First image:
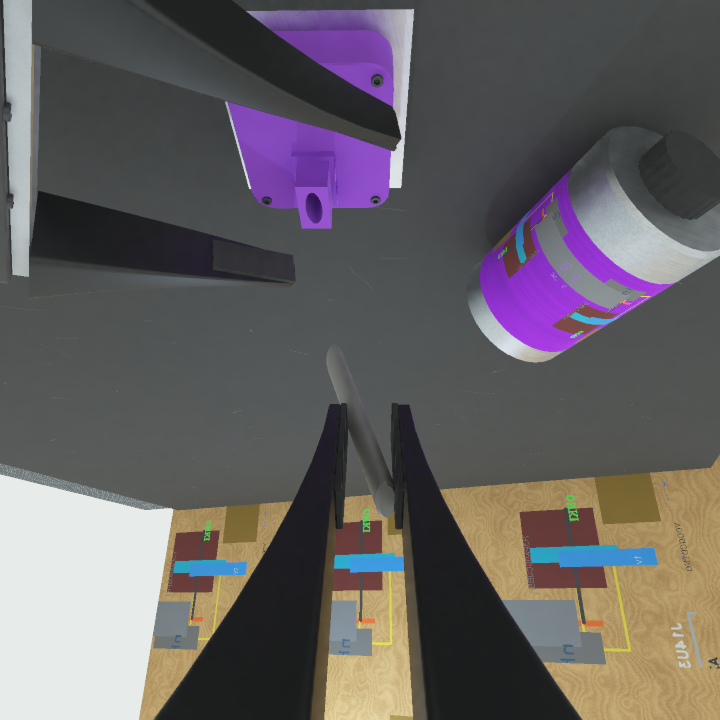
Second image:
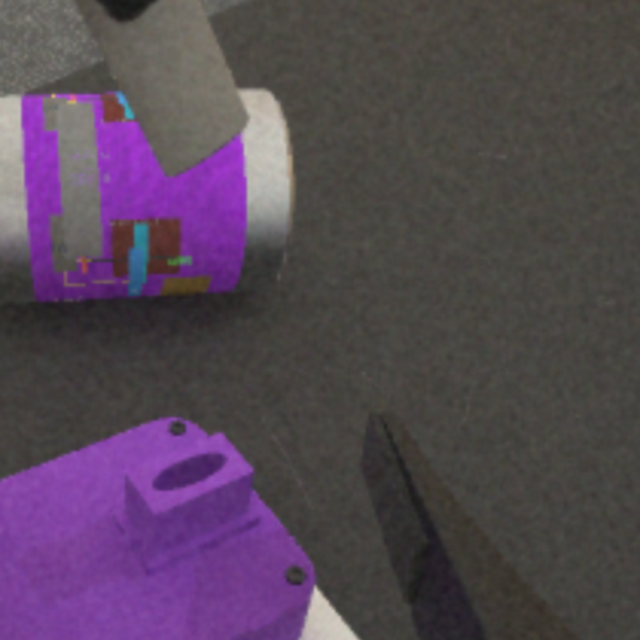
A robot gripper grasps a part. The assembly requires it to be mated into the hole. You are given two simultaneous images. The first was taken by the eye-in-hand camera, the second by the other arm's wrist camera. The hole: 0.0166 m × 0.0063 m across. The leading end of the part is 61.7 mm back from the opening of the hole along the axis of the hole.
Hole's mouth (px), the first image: [313, 208]
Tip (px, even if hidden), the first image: [335, 361]
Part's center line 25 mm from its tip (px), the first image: [354, 414]
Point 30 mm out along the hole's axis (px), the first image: [309, 273]
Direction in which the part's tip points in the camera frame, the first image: [-0.27, -0.63, 0.73]
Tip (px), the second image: [209, 150]
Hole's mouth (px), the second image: [189, 471]
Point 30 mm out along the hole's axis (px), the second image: [198, 353]
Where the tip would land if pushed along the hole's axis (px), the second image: [189, 429]
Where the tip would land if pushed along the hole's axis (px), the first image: [340, 219]
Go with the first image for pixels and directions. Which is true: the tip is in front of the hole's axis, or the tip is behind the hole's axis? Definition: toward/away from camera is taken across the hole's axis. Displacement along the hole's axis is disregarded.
Behind
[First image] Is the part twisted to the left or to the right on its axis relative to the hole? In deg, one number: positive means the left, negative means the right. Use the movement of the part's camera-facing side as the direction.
-0.1
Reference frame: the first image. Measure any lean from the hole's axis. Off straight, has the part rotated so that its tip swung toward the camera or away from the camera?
Away from the camera
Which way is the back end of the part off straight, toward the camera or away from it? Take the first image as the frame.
Toward the camera, by 24.1°.
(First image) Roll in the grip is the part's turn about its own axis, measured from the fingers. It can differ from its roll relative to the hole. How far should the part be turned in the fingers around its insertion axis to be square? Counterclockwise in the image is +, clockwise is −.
-3.3°
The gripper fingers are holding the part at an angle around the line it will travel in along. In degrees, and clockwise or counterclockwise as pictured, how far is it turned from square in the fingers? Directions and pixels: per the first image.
3.3 degrees, counterclockwise
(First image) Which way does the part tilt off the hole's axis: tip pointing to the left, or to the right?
Left
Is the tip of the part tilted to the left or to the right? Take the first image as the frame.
The tip is tilted to the left.
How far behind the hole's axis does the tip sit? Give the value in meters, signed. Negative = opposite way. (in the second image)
0.0112
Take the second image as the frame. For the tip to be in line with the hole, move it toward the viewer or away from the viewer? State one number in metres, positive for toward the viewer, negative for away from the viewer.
0.0112
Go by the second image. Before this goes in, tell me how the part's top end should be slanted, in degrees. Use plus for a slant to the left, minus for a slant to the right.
-27.7°
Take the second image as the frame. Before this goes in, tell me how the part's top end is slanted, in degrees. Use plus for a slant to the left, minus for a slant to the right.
+27.7°
